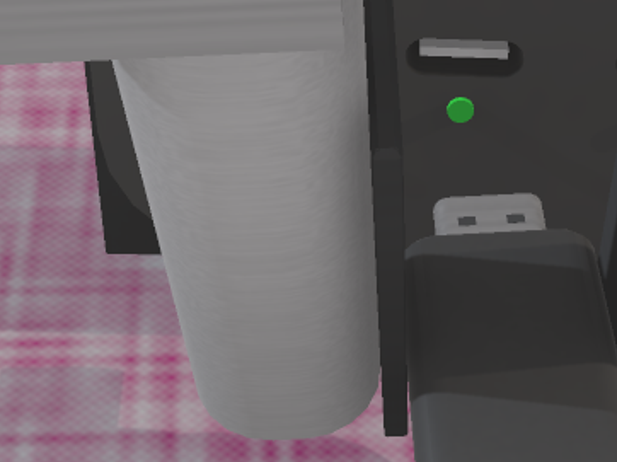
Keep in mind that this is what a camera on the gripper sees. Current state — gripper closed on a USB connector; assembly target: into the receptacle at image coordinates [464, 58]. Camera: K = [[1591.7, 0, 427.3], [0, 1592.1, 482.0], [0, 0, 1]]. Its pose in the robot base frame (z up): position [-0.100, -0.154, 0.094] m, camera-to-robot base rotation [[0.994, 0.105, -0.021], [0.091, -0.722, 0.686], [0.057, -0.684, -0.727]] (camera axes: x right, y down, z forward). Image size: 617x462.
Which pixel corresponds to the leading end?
(487, 206)
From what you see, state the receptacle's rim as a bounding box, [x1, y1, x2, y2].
[405, 38, 523, 77]
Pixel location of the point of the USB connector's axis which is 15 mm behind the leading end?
(507, 335)
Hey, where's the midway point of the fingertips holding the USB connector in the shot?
(501, 364)
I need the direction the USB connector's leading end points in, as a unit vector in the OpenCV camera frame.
[-0.07, -0.72, 0.69]
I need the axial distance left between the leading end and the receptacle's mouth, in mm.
6
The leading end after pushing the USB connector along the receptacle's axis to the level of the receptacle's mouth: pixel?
(483, 161)
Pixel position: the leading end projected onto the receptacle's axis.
(467, 102)
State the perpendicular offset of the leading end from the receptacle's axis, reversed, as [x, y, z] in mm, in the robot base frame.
[-2.2, -0.3, 9.2]
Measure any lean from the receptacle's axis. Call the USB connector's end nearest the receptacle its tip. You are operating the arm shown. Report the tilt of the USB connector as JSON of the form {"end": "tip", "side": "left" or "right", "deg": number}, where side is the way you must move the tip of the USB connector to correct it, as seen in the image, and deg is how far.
{"end": "tip", "side": "right", "deg": 2}
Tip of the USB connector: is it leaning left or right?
Left.
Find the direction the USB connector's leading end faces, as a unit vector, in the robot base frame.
[-0.16, 0.99, -0.01]
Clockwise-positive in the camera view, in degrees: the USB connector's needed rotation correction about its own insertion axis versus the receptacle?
4°
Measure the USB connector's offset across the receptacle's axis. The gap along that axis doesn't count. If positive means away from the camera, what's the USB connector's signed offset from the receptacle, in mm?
+9 mm
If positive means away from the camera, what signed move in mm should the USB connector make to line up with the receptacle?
-9 mm
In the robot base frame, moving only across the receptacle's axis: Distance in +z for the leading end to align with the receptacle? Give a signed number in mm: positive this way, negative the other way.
9
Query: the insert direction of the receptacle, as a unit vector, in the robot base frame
[-0.12, 0.99, 0.00]
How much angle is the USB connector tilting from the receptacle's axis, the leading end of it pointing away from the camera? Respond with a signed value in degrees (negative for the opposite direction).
0
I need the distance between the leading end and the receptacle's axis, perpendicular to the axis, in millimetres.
9
